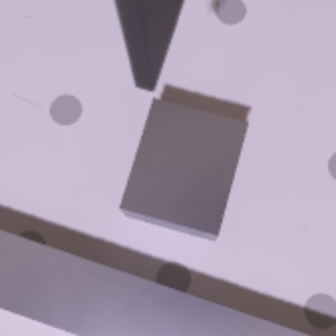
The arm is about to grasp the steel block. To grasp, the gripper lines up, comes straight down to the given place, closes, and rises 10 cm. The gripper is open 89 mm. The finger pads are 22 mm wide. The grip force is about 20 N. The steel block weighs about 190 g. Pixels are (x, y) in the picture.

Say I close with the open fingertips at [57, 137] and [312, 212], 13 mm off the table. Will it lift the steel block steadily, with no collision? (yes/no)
yes
